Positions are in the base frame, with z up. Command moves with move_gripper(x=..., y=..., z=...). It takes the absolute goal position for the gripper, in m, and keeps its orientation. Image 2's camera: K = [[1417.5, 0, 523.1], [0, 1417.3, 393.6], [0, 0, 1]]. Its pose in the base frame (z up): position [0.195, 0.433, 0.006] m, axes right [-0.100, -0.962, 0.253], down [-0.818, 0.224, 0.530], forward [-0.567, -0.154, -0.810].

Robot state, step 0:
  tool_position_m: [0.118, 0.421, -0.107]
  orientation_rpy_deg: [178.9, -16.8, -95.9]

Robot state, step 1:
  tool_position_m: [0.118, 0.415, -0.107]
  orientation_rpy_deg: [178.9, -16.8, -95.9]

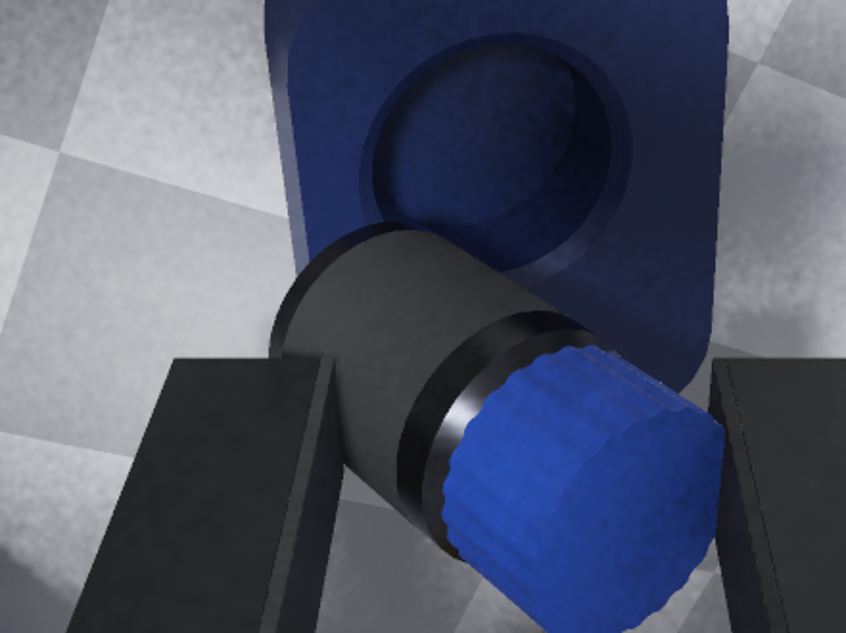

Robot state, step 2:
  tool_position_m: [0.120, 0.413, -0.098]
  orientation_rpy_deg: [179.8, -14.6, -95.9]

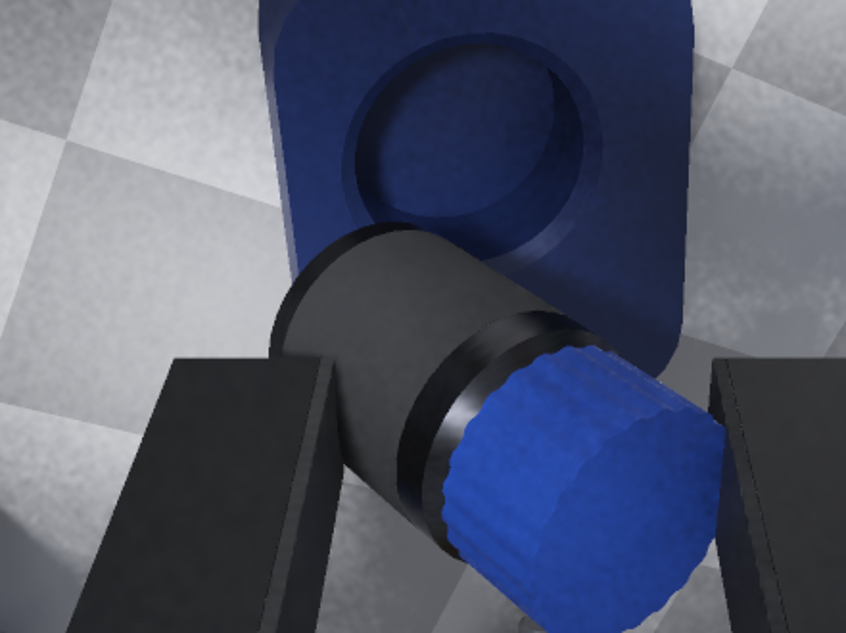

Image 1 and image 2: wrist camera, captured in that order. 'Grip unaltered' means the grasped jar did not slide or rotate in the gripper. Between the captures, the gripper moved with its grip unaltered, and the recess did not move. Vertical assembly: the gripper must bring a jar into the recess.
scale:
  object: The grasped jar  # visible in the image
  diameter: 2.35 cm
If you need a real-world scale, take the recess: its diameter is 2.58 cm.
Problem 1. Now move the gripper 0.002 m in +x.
move_gripper(x=0.122, y=0.413, z=-0.098)

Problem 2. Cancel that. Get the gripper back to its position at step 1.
move_gripper(x=0.118, y=0.415, z=-0.107)

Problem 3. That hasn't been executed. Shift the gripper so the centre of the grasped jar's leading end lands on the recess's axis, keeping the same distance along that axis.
move_gripper(x=0.128, y=0.397, z=-0.098)
